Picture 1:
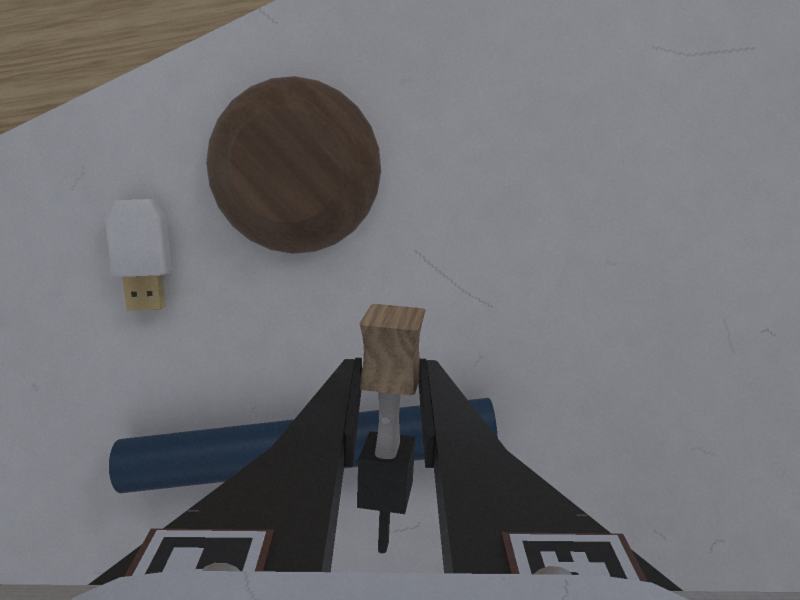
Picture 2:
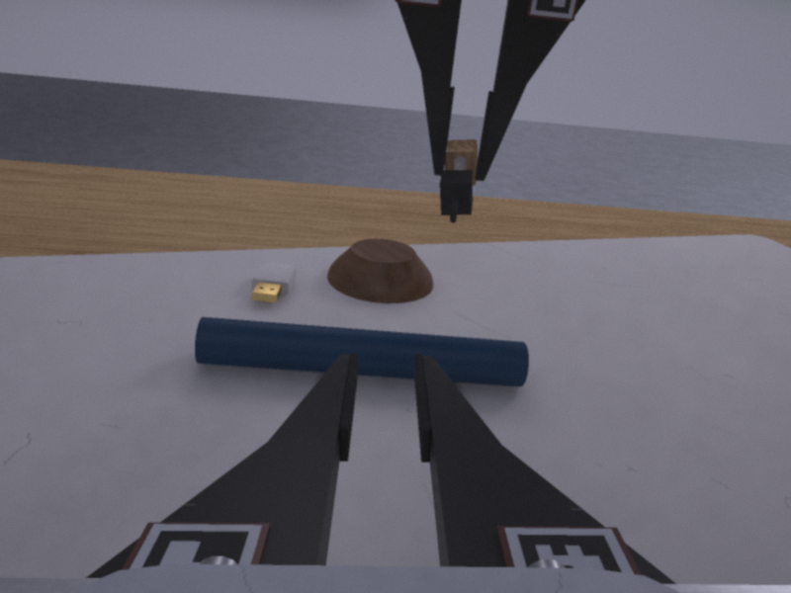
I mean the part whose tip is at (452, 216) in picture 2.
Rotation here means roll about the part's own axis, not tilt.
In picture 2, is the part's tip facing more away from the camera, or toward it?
Toward
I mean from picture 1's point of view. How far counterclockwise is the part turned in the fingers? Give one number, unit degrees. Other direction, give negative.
-9.3
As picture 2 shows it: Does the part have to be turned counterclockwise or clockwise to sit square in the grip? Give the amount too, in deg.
Clockwise, 9.3°
